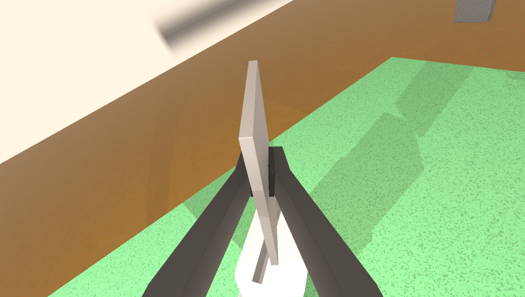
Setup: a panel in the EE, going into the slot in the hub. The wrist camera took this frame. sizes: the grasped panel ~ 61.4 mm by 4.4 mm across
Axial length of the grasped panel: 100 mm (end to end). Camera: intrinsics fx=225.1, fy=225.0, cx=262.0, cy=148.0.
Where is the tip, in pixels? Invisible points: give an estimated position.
[273, 218]

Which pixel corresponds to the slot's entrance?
[270, 234]

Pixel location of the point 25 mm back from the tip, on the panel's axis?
[269, 197]

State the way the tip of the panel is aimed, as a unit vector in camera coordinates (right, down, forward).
[0.13, 0.74, 0.67]

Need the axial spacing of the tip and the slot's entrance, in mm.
11.7

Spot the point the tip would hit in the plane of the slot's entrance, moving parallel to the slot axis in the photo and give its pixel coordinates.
[273, 226]

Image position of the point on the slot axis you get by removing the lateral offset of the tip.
[269, 227]

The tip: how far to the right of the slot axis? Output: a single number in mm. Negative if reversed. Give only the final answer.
2.4

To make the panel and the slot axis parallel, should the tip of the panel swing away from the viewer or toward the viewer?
away

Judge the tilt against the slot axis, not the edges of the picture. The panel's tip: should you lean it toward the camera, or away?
away

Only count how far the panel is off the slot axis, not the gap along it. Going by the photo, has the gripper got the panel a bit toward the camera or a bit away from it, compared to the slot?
A bit away from the camera, 6.2 mm.

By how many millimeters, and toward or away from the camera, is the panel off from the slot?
6.2 mm away from the camera.

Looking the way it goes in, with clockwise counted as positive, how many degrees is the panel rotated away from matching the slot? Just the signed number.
-16

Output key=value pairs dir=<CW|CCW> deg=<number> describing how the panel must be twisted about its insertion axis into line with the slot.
dir=CW deg=16

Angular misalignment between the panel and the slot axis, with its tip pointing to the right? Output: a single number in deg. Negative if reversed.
6

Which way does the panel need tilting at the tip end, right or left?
Left

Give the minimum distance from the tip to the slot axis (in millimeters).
6.7

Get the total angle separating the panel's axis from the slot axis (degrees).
7
